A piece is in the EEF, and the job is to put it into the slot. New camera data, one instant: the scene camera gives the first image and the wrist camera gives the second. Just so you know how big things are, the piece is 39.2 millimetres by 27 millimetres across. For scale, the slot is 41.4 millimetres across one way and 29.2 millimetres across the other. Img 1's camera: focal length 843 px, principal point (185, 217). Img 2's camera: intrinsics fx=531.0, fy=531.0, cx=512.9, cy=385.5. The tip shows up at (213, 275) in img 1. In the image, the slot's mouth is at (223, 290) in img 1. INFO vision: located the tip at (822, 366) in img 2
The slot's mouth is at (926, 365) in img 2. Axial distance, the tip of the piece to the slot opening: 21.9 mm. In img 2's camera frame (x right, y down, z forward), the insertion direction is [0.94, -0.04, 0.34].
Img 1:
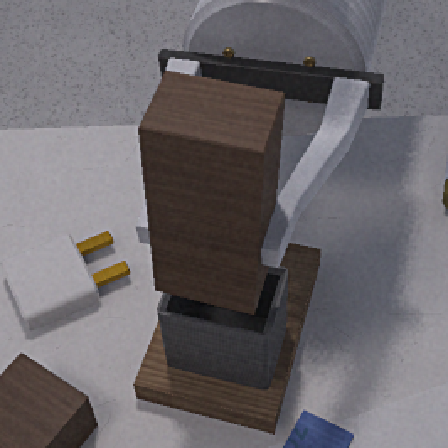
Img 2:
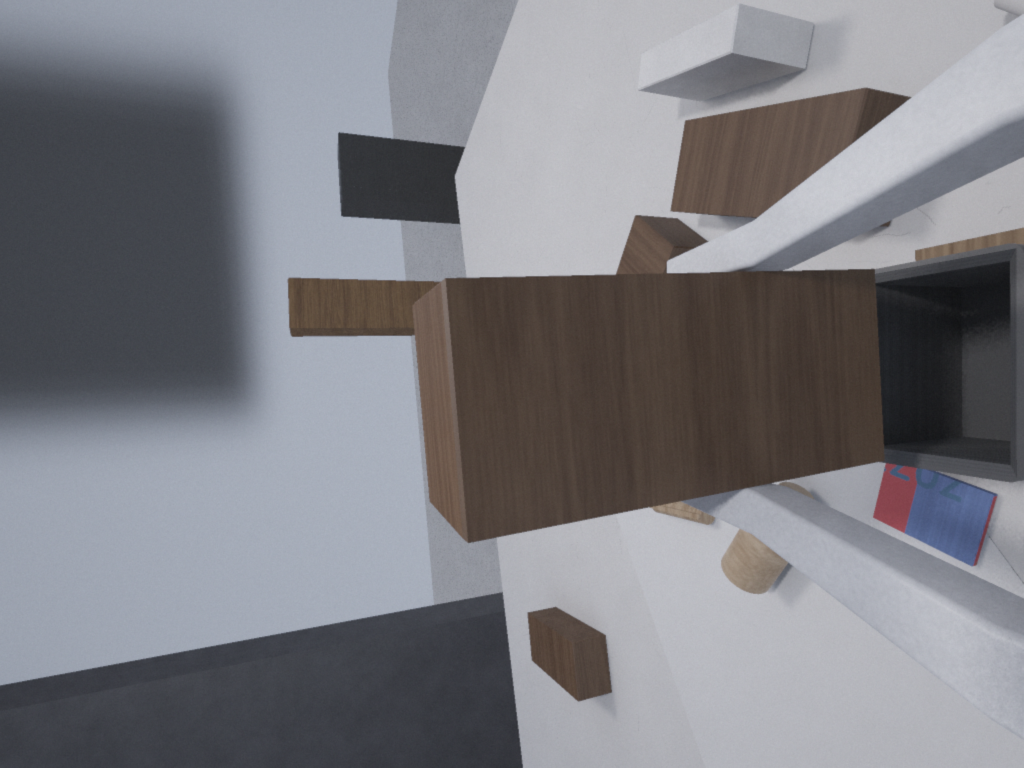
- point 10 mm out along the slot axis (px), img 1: (222, 276)
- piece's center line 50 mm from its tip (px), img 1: (213, 192)
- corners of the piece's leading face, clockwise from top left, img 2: (772, 291), (874, 272), (883, 457), (781, 443)
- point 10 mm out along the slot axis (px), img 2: (896, 366)
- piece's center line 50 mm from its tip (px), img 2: (634, 386)
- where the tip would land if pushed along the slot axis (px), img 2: (889, 364)
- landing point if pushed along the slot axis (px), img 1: (216, 306)
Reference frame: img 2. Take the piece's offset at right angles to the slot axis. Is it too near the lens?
No
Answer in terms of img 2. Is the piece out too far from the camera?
Yes
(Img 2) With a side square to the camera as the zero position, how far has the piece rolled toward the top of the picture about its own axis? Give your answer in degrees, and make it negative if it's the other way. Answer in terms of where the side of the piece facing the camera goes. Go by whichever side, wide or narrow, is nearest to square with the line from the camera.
-4.1
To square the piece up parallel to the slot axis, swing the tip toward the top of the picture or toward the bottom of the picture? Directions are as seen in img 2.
down
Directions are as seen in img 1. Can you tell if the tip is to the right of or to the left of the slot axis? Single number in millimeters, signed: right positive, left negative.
-3.2
